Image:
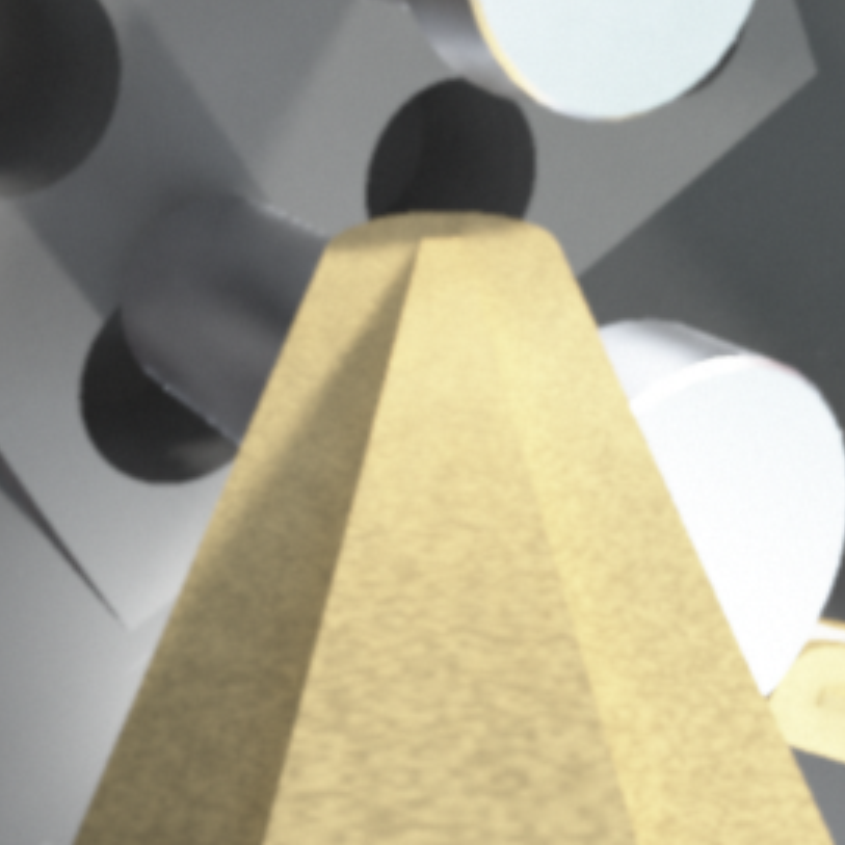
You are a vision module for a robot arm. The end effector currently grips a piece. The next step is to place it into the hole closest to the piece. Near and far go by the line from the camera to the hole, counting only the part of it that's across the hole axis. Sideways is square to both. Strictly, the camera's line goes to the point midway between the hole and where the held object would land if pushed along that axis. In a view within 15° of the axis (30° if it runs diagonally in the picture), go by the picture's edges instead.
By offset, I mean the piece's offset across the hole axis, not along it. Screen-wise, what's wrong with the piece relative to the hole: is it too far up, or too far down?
It's too far up on the screen.
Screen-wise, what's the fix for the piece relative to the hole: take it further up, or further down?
Take it further down on the screen.
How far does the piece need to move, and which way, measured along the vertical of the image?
9.2 mm toward the bottom
